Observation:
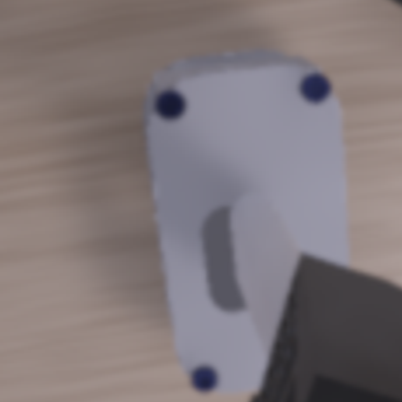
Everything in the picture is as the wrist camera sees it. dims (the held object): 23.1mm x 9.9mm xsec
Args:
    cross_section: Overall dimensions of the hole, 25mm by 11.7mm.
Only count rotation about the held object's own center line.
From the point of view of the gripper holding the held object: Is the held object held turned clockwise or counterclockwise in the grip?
Counterclockwise

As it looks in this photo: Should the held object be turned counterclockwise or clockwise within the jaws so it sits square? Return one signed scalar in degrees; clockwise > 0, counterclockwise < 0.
23.1
